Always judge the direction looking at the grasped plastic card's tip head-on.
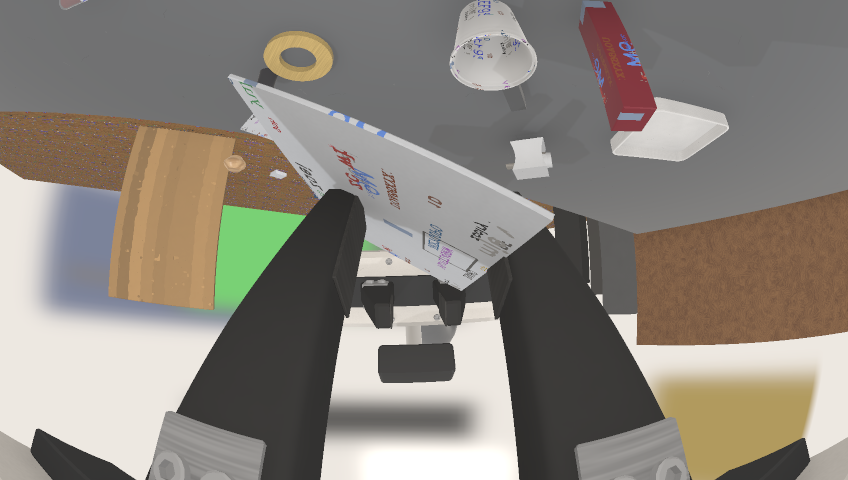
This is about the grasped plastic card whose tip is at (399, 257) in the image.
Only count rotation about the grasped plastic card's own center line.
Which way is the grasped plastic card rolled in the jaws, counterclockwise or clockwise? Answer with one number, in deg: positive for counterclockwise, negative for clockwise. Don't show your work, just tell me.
27.5
